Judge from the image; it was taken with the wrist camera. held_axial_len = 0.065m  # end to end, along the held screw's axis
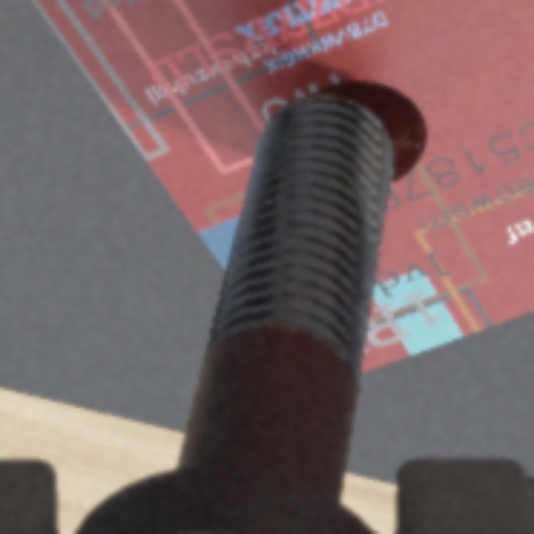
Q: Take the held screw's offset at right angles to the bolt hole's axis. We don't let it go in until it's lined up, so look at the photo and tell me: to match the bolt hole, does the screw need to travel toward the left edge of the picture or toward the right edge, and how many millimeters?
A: Toward the right edge, 2.6 mm
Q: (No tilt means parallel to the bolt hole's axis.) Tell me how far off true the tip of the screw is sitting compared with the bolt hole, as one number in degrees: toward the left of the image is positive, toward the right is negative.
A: -7.2°
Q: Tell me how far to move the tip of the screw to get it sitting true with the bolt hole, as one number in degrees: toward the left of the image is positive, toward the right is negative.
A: 7.2°
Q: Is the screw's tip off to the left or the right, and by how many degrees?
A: The right, 7.2°
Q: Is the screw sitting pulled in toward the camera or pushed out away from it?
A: Pulled in toward the camera, 1.8 mm.
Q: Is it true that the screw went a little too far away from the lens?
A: No
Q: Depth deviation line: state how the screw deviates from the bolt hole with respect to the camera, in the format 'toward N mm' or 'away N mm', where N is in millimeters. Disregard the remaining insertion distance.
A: toward 1.8 mm
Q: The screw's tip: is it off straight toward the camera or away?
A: Away, by 9.6°.
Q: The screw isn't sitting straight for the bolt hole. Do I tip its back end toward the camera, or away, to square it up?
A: Away
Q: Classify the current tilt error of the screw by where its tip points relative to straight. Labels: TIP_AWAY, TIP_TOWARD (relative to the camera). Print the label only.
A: TIP_AWAY
